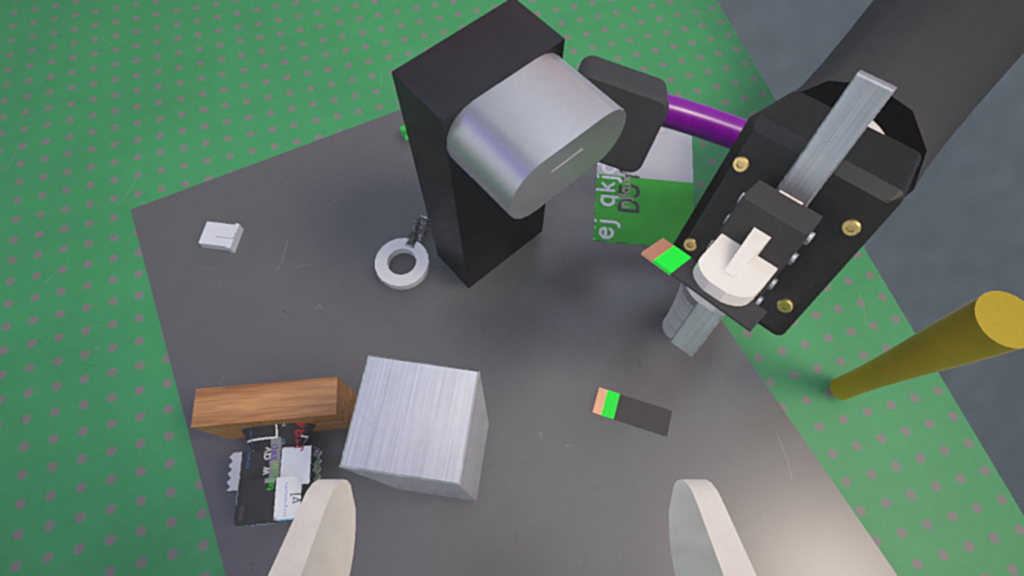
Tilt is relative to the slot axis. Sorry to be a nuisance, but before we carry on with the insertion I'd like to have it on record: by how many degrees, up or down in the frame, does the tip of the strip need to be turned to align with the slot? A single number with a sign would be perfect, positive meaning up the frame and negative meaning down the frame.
+7°
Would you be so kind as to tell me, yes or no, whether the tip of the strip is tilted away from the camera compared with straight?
Yes
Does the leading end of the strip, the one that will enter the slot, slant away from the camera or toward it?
away
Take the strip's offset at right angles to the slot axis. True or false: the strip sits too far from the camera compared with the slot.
False
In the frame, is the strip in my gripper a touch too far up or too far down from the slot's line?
down
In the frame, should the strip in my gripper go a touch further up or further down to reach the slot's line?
up
